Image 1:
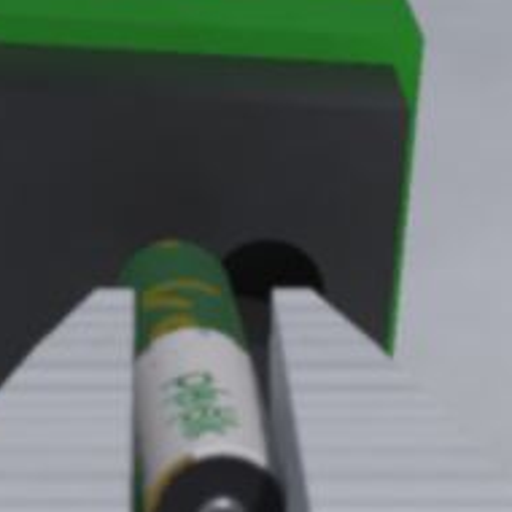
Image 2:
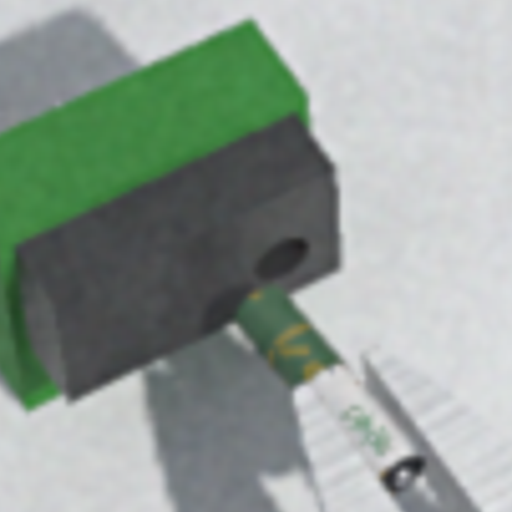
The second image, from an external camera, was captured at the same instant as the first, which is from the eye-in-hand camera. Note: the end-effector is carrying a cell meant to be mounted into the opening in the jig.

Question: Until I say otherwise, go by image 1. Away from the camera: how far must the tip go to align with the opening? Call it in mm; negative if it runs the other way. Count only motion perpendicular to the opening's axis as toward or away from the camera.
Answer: 4
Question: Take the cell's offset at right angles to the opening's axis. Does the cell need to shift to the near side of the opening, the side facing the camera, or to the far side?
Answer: far
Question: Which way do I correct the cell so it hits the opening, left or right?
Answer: right
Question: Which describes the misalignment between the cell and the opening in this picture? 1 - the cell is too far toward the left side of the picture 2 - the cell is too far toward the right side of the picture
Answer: 1
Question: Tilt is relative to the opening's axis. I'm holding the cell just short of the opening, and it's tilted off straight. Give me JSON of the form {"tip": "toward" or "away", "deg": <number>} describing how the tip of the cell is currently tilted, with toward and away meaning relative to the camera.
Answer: {"tip": "away", "deg": 3}
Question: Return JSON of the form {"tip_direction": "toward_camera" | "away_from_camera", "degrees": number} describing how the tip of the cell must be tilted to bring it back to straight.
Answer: {"tip_direction": "toward_camera", "degrees": 3}
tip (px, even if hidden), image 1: (172, 294)
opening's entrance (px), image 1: (266, 293)
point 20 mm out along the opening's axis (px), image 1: (279, 387)
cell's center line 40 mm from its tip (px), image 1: (215, 492)
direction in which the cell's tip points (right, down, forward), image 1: [-0.07, -0.21, 0.98]
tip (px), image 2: (259, 307)
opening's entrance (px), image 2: (281, 259)
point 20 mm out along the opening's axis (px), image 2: (338, 339)
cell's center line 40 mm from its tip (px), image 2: (388, 459)
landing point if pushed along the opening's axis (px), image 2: (234, 271)
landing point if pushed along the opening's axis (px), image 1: (171, 256)
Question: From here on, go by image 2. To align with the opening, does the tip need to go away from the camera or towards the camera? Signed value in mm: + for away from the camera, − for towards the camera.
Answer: 6
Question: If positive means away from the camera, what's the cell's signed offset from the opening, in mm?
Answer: -6 mm
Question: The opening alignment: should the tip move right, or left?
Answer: right
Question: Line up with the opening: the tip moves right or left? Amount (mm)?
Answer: right, 8 mm
